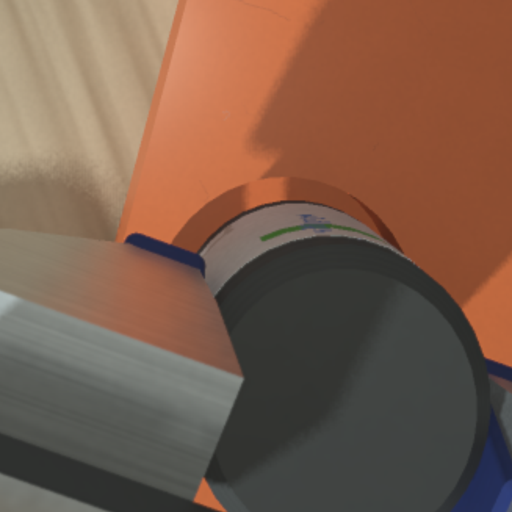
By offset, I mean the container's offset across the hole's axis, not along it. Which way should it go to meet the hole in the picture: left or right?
Left
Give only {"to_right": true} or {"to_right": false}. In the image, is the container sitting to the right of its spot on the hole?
{"to_right": true}
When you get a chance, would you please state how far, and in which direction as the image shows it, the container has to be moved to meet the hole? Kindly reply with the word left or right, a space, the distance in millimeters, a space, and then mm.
left 0.7 mm
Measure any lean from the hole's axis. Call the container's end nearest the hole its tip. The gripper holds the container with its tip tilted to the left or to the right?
The tip is tilted to the right.
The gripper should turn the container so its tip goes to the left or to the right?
So the tip goes to the left.
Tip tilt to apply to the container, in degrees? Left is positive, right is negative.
+2°
